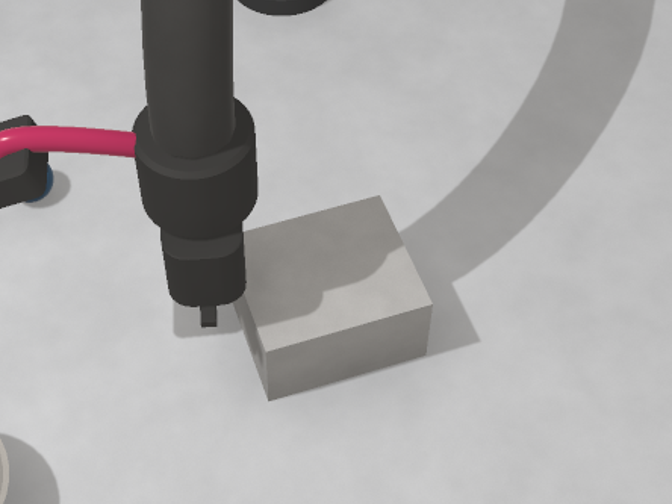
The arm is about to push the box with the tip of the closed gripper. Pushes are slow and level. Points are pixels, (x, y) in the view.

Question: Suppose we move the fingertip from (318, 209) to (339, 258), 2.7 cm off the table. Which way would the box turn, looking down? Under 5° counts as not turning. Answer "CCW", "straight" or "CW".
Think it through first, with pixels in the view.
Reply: In the view, it goes mostly down.
The center of mass is at (325, 296).
The push's line passes right of the center of mass.
Pushing down, right of the center of mass, turns it clockwise.
Answer: CW
